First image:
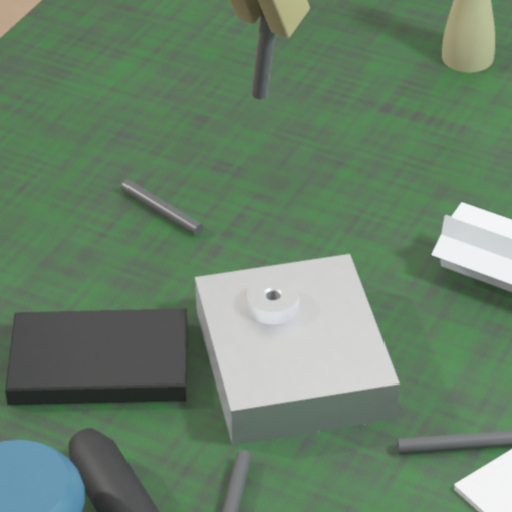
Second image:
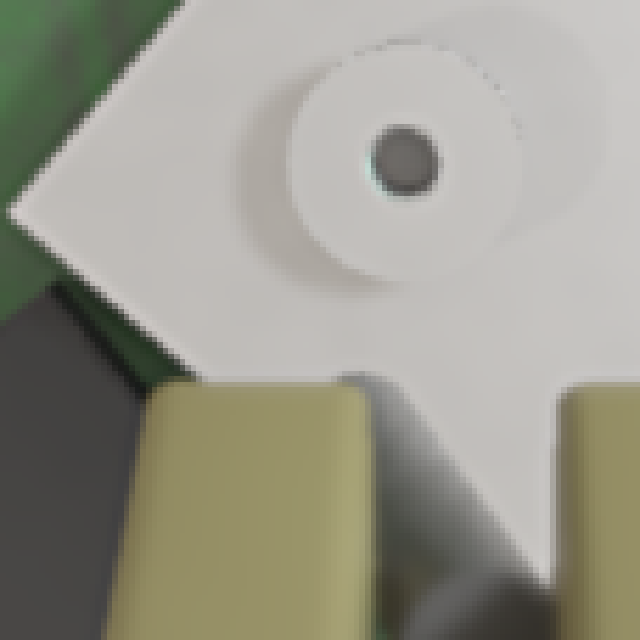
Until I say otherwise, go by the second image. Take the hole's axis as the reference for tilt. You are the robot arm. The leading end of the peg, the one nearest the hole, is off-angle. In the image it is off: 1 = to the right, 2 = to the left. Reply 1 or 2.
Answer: 2
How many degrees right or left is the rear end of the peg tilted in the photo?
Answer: 8° right.
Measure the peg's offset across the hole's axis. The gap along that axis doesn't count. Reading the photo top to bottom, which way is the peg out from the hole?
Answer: Toward the bottom
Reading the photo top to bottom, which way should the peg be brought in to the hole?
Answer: Toward the top
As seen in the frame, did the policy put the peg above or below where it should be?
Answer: Below
